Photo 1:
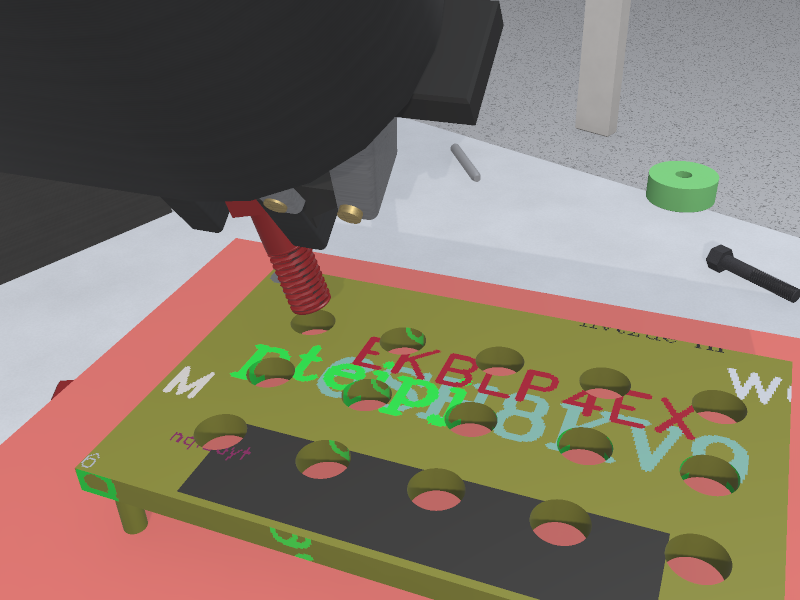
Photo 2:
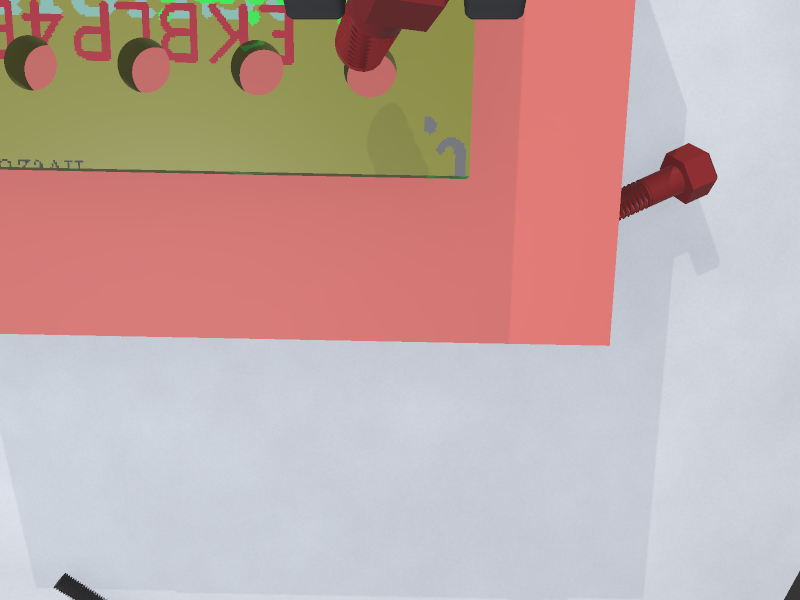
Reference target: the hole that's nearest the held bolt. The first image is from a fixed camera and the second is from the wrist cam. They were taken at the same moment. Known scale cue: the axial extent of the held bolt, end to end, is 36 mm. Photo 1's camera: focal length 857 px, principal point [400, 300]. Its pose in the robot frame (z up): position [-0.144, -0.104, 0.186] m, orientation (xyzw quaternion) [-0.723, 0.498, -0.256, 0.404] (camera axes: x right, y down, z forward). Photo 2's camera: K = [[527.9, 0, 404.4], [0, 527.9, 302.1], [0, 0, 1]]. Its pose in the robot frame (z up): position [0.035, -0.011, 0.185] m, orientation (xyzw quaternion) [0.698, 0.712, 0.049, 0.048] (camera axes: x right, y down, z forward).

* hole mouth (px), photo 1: [313, 322]
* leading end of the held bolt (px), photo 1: [311, 303]
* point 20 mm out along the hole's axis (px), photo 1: [305, 248]
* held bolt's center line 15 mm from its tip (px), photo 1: [288, 248]
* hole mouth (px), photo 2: [370, 70]
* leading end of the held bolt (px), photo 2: [359, 45]
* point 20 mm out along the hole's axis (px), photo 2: [362, 34]
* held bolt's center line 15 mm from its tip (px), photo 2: [377, 10]
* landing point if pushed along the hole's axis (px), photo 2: [362, 57]
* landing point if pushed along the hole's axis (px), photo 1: [314, 328]
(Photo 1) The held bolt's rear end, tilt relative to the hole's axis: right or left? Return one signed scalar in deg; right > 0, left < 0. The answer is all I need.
-15
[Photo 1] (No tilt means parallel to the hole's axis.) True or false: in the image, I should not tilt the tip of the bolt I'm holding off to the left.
False
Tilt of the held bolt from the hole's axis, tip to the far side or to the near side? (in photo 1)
near side
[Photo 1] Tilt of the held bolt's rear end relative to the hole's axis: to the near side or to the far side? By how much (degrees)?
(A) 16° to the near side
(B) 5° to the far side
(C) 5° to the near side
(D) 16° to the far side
B
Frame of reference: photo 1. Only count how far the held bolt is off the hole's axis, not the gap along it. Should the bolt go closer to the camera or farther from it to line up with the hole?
Farther
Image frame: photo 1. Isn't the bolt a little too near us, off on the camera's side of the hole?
Yes
